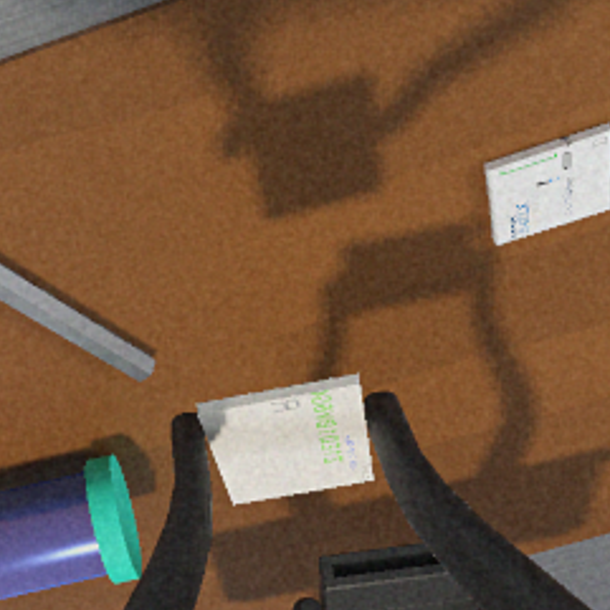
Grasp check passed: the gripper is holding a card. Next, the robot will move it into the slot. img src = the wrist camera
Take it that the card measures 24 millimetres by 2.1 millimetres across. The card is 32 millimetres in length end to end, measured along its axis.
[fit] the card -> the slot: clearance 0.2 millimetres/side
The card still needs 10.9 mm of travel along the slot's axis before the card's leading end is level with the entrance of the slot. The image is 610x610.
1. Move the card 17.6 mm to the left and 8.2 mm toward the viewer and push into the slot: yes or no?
No. That move goes the wrong way. Tilt the card's back end 5.2° to the right, pivoting on its leading end. Move the card 17.6 mm to the right and 8.2 mm toward the viewer. Then guide it straight in.
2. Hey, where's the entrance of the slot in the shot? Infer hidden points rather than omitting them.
(403, 562)
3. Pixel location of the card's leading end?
(302, 487)
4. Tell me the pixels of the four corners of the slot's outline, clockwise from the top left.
(331, 564), (472, 546), (475, 559), (334, 578)
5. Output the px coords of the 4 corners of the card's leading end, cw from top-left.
(232, 494), (371, 469), (373, 480), (233, 505)
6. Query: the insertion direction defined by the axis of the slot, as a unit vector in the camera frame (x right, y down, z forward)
[0.10, 0.48, 0.87]
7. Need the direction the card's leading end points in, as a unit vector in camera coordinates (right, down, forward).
[0.19, 0.47, 0.86]
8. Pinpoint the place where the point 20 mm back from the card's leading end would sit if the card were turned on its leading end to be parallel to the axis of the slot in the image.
(299, 431)
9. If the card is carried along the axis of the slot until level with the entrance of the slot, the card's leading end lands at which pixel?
(303, 514)
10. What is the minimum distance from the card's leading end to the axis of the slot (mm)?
19.4
